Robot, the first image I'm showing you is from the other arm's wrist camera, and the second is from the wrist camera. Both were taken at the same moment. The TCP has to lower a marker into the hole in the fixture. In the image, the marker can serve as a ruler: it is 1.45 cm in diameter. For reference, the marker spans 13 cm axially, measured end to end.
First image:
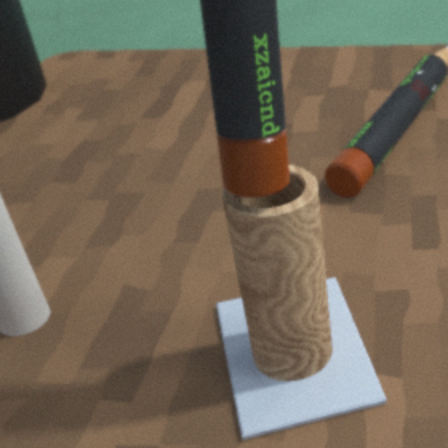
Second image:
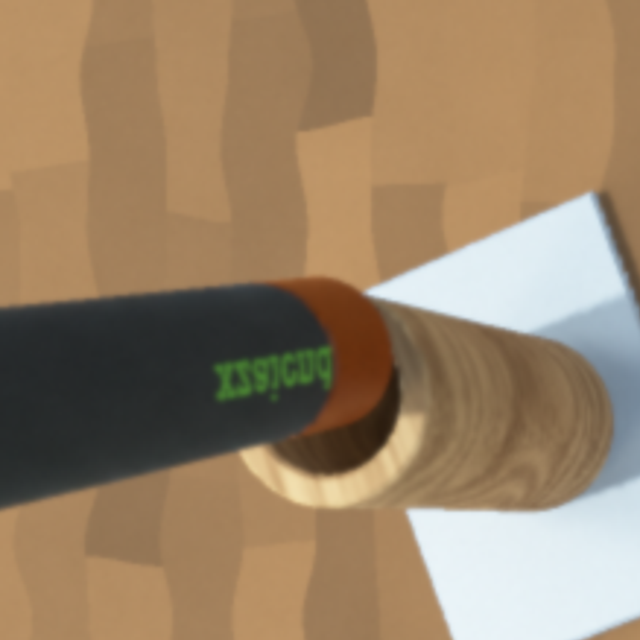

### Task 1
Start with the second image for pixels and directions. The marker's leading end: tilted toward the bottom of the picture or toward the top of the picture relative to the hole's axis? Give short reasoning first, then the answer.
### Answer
Leading end at (326, 351)
30 mm back along its center line: (155, 380)
If it were straight, that would be at (154, 320)
The difference has a component of 59.4 px toward the bottom of the picture
At about 12.12 px/mm, that's 59.4 / 12.12 = 4.9 mm
Its rear end leans asin(4.9 / 30) = 9° that way, so its leading end points toward the top of the picture
=> up
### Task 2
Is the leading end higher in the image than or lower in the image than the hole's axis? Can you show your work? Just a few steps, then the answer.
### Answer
Leading end at (326, 351), hole at (326, 397)
Gap along the axis ≈ 3.1 mm
Pushed straight in, it lands at (341, 354)
Its miss has a component of 44.9 px toward the top of the picture
Scale that way ≈ 10.22 px/mm
Offset = 44.9 / 10.22 = 4.4 mm
=> higher
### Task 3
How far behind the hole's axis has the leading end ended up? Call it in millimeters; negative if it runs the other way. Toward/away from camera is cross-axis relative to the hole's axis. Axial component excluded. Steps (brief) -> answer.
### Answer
The second image: leading end at (326, 351), hole at (326, 397)
The first image: leading end at (256, 185), hole at (269, 187)
Let g be the gap along the axis, d the offset away from the second image's camera, and s the offset downward in the second image
s ≈ -4.4 mm
In the second image it looks 0.5 mm out along the axis: 0.46 g + 0.89 d + 0.02 s = 0.5
In the first image it looks 0.7 mm out along the axis: 0.85 g - 0.21 d + 0.48 s = 0.7
Solving: g = 3.1 mm, d = -0.9 mm
=> -0.9
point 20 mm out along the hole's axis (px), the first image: (258, 106)
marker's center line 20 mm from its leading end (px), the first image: (247, 95)
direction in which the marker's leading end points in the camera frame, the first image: [0.03, 0.88, 0.47]
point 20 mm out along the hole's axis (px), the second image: (219, 382)
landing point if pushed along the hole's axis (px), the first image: (258, 197)
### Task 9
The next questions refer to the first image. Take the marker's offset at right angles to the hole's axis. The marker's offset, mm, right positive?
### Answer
-2.7 mm
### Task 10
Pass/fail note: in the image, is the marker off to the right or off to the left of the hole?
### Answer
Off to the left
